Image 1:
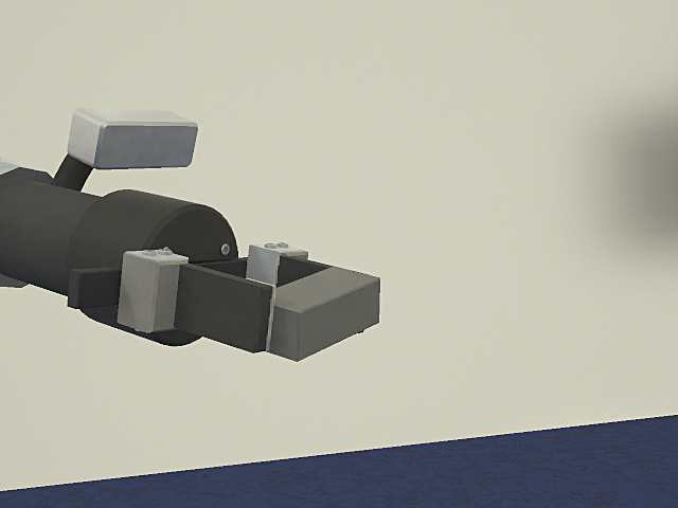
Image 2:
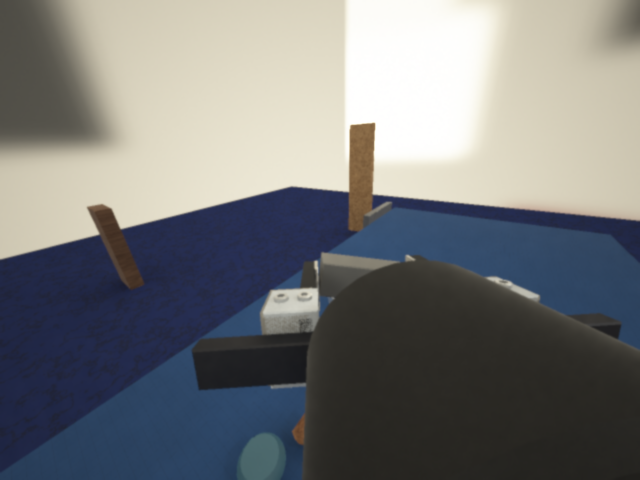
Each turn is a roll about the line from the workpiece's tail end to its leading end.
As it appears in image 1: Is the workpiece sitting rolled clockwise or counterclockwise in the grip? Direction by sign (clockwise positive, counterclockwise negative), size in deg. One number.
-10
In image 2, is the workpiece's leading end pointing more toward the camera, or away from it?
away
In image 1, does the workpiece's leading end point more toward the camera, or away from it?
toward
